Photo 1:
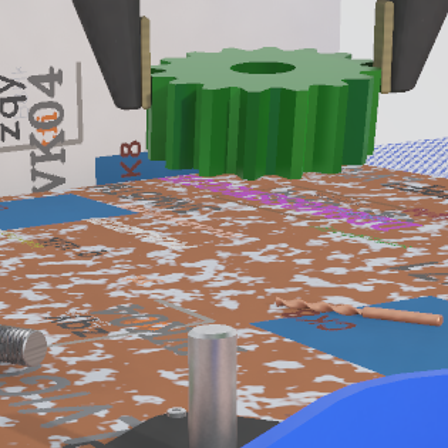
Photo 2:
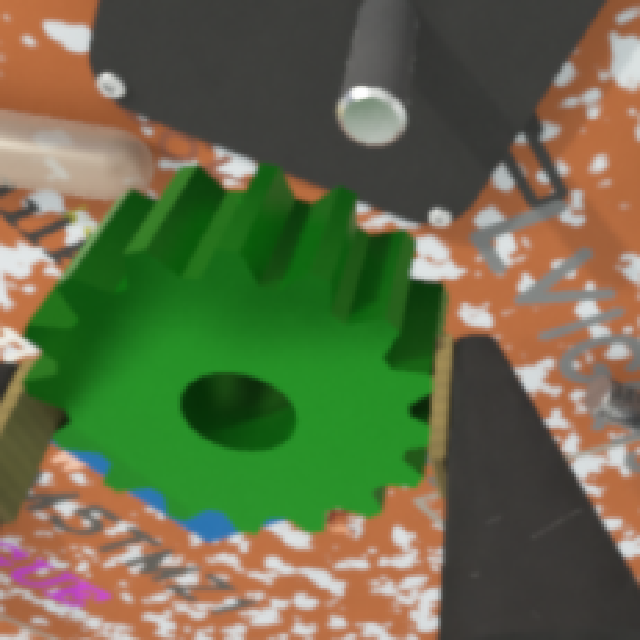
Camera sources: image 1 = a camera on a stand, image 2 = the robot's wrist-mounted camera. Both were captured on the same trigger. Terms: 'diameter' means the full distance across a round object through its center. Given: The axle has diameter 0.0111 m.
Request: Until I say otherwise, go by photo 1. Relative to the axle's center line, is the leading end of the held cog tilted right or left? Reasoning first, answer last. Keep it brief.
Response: Leading end at (257, 151)
10 mm back along its center line: (260, 105)
If it were straight, that would be at (258, 104)
The difference has a component of 2.2 px right
At about 4.66 px/mm, that's 2.2 / 4.66 = 0.5 mm
Its tail end leans asin(0.5 / 10) = 3° that way, so its leading end points left
=> Left
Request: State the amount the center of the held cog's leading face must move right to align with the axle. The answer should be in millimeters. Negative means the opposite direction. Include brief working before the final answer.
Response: Leading end at (257, 151), axle at (212, 329)
Gap along the axis ≈ 38.5 mm
Pushed straight on, it lands at (255, 320)
Its miss has a component of 43.4 px right
Scale that way ≈ 4.43 px/mm
Offset = 43.4 / 4.43 = 9.8 mm
=> -9.8
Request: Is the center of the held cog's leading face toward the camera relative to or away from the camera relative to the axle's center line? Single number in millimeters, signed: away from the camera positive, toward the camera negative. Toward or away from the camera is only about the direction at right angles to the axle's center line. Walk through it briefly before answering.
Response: Photo 1: leading end at (257, 151), axle at (212, 329)
Photo 2: leading end at (274, 319), axle at (371, 120)
Let g be the gap along the axis, d the offset away from photo 1's camera, and s the offset to the right in photo 1
s ≈ 9.8 mm
In photo 1 it looks 39.1 mm out along the axis: 0.97 g + 0.24 d = 39.1
In photo 2 it looks 29.4 mm out along the axis: 0.57 g + 0.81 d + 0.16 s = 29.4
Solving: g = 38.5 mm, d = 7.3 mm
=> 7.3
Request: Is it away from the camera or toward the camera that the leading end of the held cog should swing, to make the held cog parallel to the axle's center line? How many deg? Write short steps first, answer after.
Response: If it were straight, the held cog would be seen about 83° from end-on
It's seen about 76° from end-on
Its tail end leans 83 - 76 = 7° toward the camera, so its leading end points away from the camera
=> 7° toward
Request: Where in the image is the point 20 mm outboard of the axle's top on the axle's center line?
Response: (212, 241)
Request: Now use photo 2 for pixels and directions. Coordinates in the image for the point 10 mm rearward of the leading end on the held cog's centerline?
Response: (255, 368)
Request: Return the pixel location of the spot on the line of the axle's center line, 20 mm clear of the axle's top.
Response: (357, 197)
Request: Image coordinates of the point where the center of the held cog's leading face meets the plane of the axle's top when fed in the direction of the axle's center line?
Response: (314, 154)
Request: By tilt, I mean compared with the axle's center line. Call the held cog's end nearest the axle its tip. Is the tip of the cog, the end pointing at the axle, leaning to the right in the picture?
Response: Yes
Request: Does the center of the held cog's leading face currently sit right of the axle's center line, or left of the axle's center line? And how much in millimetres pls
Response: 7.8 mm left
